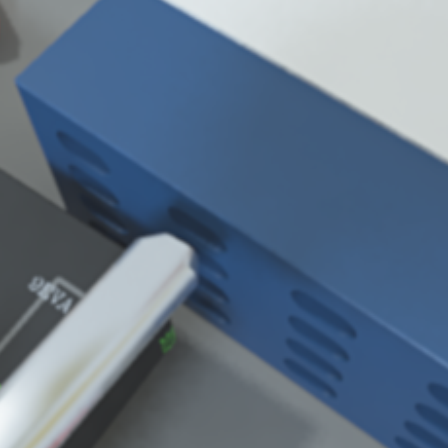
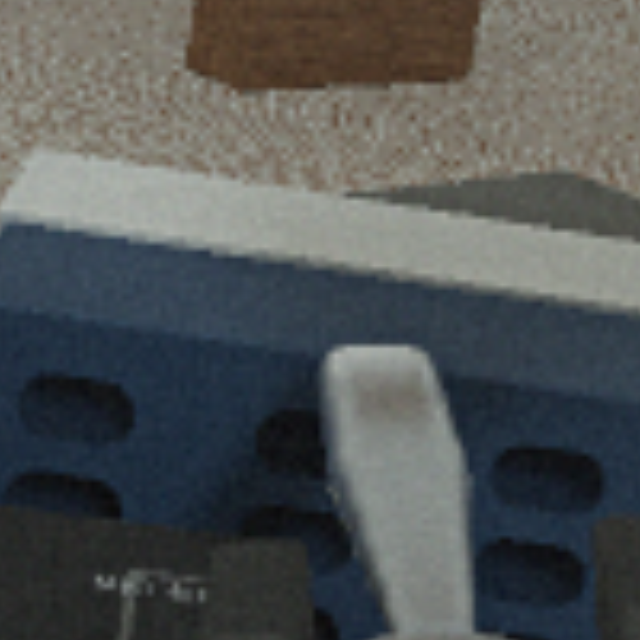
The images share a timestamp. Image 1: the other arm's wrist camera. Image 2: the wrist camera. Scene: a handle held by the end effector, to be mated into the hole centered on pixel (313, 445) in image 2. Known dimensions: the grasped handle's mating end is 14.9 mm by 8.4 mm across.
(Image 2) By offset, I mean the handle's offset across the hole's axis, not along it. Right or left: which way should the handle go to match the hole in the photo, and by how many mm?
Left, 8.2 mm

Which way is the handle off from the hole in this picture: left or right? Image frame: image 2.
right

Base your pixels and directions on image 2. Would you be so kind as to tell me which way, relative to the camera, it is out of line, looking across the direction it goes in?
Toward the camera

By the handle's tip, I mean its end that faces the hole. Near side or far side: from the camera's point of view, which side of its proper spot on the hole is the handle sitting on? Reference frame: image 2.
Near side

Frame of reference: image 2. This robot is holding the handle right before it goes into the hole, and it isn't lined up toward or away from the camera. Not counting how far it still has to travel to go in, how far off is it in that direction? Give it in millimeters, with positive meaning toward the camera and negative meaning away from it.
+14.8 mm

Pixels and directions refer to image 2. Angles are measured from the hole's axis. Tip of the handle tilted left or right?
Left

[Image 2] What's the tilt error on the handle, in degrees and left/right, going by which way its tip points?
2.3° left

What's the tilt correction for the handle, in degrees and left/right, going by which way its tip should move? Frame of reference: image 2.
2.3° right

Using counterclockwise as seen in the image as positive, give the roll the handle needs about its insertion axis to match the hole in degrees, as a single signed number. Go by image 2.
-8.7

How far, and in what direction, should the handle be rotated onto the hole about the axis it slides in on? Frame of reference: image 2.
8.7 degrees clockwise

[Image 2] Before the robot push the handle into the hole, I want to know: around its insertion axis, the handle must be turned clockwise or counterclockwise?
Clockwise

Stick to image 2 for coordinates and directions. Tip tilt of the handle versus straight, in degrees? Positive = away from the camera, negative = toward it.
+5.2°

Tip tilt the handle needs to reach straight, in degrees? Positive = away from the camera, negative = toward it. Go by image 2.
-5.2°
